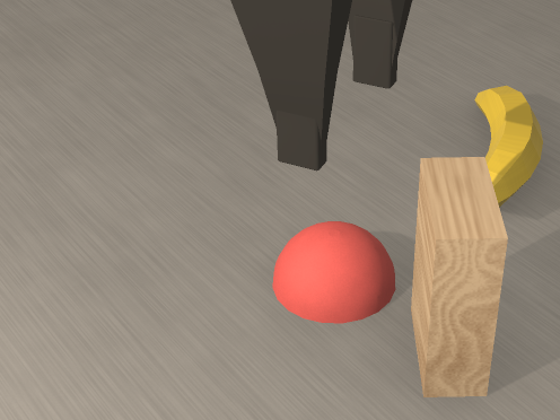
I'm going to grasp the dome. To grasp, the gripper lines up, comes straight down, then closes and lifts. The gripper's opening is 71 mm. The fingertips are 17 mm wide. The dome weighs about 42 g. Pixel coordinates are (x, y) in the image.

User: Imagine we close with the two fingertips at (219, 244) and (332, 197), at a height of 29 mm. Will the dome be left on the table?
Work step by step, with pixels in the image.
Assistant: Way in: clear.
Between the pads: nothing. They close 5 mm short of it.
Answer: Yes.
